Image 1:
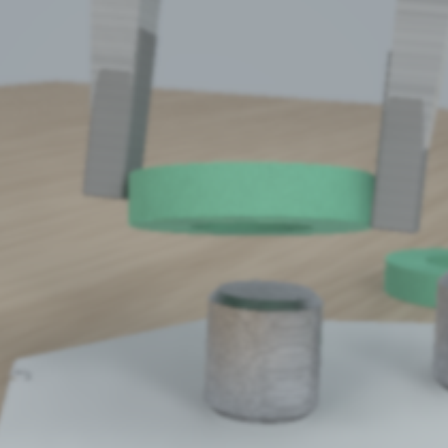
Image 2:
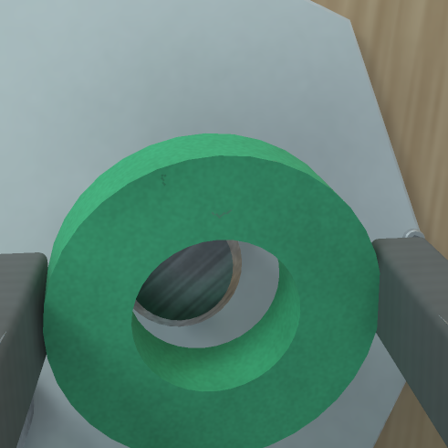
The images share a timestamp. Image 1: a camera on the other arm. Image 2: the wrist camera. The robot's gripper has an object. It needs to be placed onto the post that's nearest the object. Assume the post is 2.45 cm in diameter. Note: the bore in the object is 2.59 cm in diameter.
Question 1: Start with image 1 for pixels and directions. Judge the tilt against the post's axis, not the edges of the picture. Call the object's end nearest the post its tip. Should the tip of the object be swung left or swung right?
It should be swung left.
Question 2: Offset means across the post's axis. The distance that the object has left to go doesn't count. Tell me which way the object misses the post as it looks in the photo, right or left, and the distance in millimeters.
Left, 4 millimeters
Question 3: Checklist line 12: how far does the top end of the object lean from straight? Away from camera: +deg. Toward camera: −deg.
14°
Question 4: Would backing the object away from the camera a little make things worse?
No
